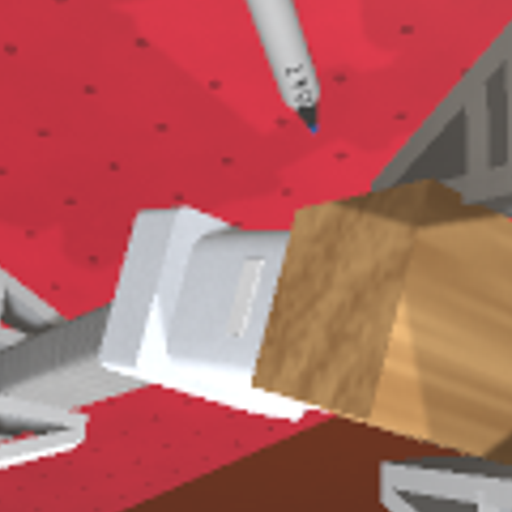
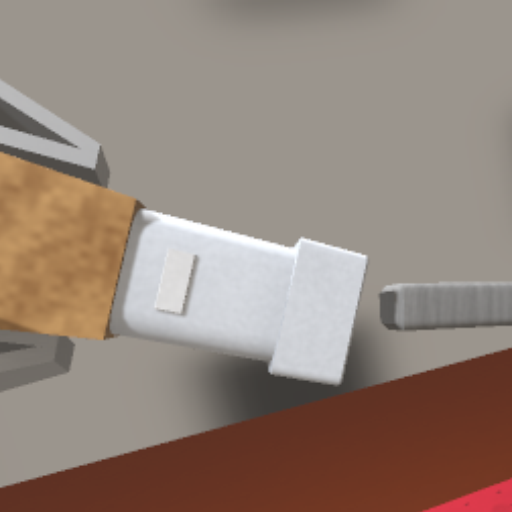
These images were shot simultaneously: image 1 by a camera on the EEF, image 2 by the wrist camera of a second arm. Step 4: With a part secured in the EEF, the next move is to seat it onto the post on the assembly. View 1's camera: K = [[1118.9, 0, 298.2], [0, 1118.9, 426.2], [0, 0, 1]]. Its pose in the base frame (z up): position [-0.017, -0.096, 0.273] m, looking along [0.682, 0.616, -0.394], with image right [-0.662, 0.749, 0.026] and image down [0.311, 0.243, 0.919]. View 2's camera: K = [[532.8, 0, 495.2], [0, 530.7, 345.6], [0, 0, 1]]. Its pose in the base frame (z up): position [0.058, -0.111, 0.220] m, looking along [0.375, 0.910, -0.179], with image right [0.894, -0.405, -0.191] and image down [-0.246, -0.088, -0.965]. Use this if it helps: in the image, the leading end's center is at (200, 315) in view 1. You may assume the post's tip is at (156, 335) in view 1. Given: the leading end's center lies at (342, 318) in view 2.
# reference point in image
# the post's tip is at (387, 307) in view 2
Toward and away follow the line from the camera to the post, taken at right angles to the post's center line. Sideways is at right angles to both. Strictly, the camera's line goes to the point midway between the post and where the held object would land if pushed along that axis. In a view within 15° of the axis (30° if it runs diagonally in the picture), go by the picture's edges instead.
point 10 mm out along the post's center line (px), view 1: (208, 315)
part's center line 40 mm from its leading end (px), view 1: (468, 336)
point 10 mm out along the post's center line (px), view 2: (314, 310)
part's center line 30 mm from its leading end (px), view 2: (88, 262)
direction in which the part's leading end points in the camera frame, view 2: [0.88, 0.20, 0.42]
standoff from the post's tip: 6.1 mm
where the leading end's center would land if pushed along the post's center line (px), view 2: (384, 317)
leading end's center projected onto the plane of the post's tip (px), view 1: (169, 326)

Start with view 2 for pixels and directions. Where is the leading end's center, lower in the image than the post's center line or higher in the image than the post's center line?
lower

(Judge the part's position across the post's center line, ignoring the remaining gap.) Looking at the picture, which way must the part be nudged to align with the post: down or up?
Up

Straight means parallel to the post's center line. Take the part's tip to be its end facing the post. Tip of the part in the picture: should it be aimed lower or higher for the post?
higher

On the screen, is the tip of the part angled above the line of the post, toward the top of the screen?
No

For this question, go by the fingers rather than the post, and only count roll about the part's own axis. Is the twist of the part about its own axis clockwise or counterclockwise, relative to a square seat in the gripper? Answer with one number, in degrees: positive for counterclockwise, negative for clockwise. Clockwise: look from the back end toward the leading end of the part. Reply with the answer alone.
-17

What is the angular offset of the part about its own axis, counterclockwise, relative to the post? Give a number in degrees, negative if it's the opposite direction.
-1

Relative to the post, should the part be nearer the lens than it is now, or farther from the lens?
Nearer

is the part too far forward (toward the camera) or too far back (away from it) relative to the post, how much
too far back, 1.6 mm

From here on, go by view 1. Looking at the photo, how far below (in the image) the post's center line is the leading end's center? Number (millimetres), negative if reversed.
-0.3
